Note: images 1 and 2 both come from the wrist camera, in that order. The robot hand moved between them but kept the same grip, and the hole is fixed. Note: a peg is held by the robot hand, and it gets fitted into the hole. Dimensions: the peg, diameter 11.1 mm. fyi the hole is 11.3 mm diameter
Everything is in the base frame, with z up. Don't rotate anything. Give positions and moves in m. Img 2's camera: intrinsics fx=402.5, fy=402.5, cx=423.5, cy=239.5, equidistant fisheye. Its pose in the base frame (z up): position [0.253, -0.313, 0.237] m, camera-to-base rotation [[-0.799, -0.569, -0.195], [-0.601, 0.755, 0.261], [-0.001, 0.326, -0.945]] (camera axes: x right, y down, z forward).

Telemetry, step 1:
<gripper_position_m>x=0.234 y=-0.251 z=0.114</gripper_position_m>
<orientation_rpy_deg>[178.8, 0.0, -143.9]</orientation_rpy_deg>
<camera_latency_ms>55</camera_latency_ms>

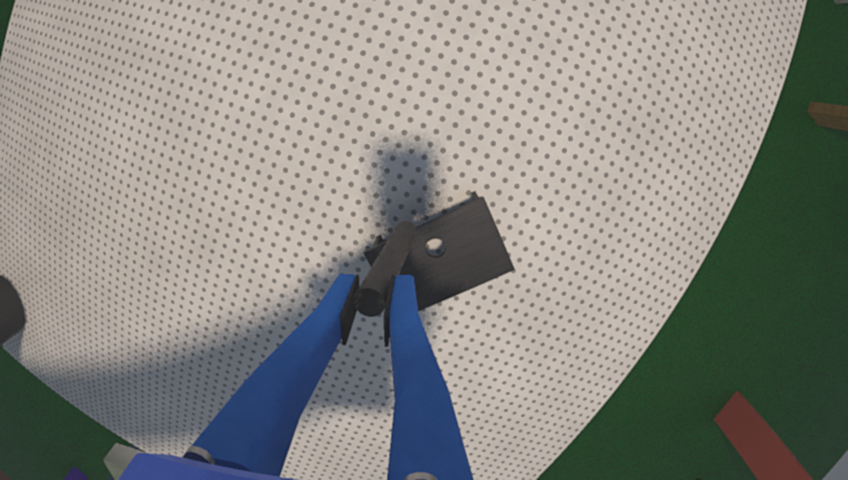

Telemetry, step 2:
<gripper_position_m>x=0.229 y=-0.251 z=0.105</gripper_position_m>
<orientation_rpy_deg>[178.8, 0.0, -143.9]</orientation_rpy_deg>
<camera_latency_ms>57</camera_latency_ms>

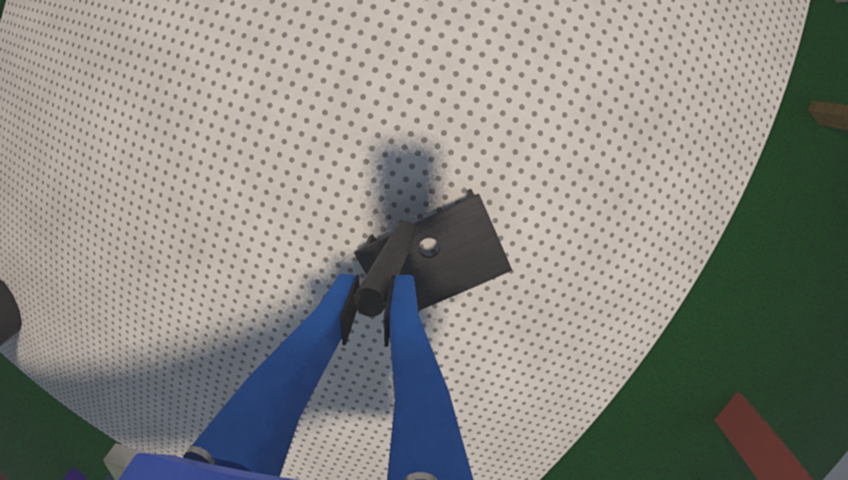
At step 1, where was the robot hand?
x=0.234 y=-0.251 z=0.114
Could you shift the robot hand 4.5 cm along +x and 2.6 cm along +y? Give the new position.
x=0.274 y=-0.225 z=0.105
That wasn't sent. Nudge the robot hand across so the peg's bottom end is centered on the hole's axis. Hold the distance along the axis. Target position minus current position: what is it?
x=-0.016 y=0.001 z=0.000
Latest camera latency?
57 ms
